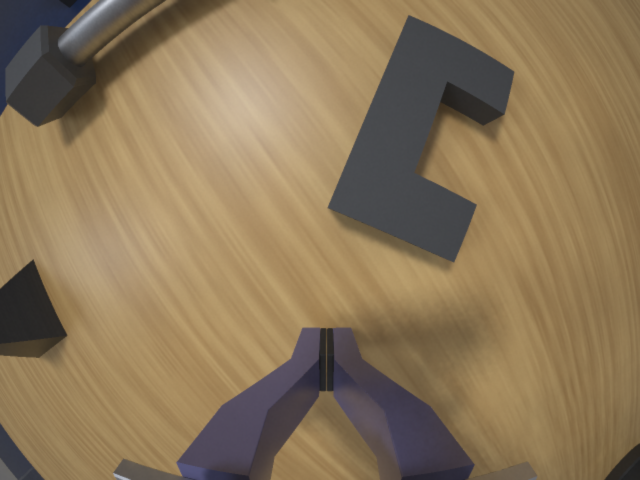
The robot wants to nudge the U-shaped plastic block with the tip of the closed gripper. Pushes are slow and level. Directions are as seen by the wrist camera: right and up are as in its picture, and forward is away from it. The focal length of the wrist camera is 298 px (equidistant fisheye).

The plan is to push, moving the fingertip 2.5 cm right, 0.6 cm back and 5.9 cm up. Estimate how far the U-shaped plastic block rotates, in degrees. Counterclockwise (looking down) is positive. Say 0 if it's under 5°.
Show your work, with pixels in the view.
The push goes from (326, 345) to (391, 200).
In the view, it goes mostly up.
The center of mass is at (420, 128).
The push's line passes through the center of mass.
Pushing up, through the center of mass, slides it with almost no turn.
Answer: 0
